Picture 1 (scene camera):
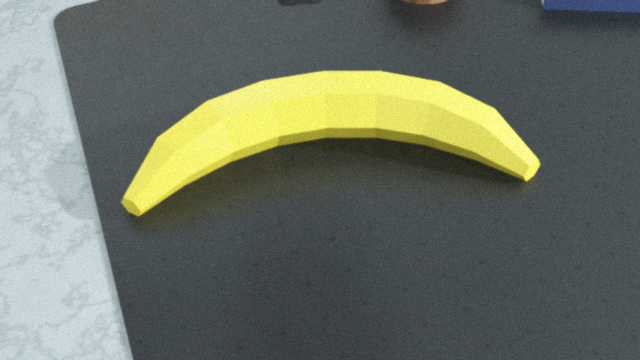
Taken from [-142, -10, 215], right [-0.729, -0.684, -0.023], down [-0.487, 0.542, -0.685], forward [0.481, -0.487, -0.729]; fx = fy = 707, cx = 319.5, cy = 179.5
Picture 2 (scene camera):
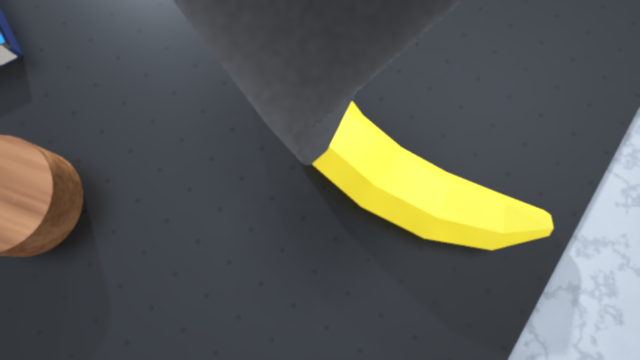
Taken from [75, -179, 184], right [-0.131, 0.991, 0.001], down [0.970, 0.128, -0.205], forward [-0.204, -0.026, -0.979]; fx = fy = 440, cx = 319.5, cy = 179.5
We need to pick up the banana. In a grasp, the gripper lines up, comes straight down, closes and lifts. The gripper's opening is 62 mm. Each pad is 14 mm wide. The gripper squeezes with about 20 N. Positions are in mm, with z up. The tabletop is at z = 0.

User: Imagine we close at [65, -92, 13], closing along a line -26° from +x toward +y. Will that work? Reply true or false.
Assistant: false
